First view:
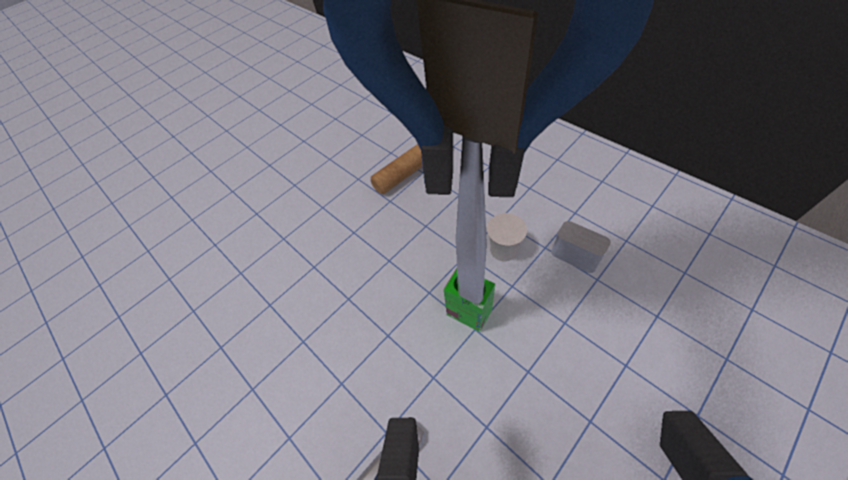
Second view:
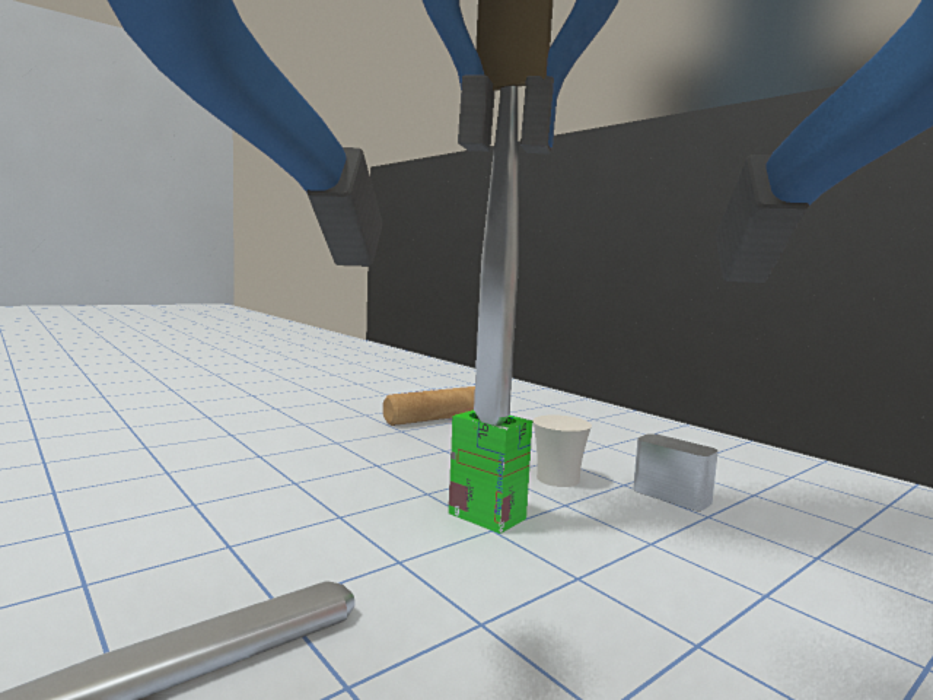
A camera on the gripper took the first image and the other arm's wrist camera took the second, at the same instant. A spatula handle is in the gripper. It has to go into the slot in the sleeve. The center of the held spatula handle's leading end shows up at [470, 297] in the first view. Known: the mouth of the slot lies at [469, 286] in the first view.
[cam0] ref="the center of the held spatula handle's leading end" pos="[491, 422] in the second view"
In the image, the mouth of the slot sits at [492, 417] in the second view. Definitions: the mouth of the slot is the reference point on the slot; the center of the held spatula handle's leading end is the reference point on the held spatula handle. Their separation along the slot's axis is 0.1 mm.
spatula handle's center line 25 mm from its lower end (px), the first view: [470, 277]
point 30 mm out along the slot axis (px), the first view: [469, 260]
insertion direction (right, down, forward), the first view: [0.10, 0.55, 0.83]
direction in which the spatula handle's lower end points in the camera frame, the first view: [0.10, 0.55, 0.83]
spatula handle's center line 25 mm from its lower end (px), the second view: [494, 356]
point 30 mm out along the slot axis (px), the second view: [496, 341]
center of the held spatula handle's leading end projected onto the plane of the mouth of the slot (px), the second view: [491, 422]
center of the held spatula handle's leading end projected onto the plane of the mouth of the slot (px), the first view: [470, 297]
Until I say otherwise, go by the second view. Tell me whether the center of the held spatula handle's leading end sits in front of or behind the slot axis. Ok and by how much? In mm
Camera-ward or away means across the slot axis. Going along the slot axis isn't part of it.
7.2 mm in front
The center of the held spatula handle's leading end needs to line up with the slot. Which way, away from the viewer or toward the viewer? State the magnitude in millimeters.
7.2 mm away
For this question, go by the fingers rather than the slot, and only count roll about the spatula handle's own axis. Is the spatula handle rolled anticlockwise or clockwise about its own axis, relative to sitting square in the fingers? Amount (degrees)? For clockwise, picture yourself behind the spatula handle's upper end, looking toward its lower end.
26° clockwise
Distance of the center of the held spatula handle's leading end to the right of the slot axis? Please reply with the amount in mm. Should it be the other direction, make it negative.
-0.5
